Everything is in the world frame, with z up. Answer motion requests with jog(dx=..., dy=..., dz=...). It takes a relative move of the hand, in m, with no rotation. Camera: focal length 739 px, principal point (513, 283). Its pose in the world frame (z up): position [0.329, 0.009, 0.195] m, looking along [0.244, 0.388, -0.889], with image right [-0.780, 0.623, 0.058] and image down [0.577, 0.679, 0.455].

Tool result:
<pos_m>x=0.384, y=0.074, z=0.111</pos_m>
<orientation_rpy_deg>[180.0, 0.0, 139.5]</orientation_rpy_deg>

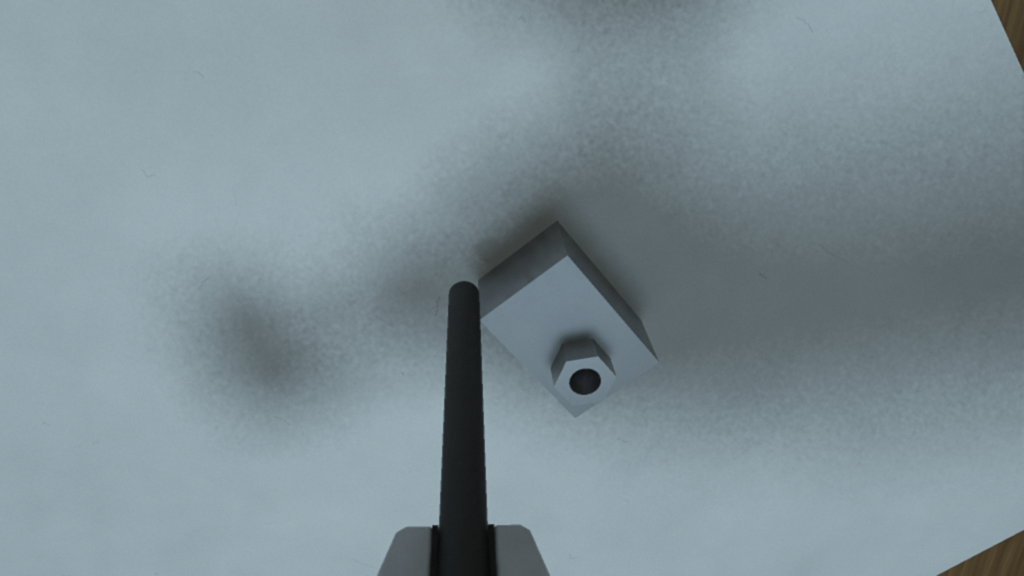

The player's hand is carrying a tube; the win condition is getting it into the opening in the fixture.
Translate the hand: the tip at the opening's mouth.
jog(dx=-0.007, dy=0.041, dz=-0.001)
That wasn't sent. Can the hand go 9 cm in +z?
jog(dx=0.000, dy=0.000, dz=0.090)
